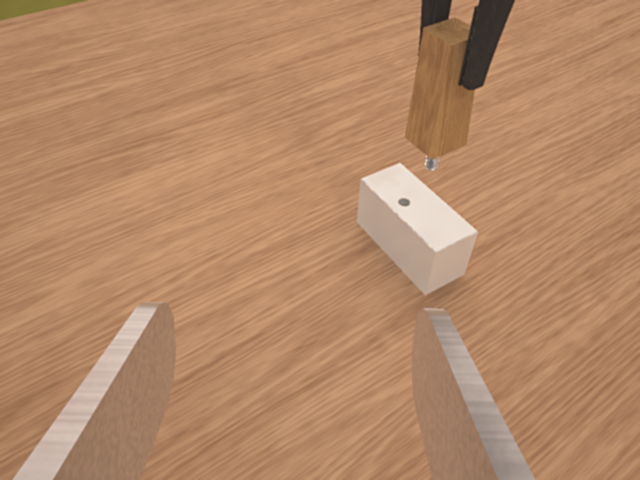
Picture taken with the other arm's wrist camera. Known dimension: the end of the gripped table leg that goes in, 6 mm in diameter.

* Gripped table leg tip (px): x=431, y=166
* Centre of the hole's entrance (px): x=404, y=202
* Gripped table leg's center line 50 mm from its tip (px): x=445, y=74
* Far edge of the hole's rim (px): x=405, y=198
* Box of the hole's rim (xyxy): [397, 198, 410, 206]
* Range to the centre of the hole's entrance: 29.5 cm
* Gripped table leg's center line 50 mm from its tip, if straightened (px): x=450, y=74
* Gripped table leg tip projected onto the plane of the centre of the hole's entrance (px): x=422, y=210
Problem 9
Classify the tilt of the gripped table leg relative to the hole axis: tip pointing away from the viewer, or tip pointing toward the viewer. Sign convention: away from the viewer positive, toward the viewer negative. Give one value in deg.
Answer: 1
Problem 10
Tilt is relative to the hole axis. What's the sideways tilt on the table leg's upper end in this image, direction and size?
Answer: Left, 2°
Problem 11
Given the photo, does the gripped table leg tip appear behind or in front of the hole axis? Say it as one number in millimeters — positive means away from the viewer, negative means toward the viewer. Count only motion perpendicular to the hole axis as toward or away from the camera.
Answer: -3.9
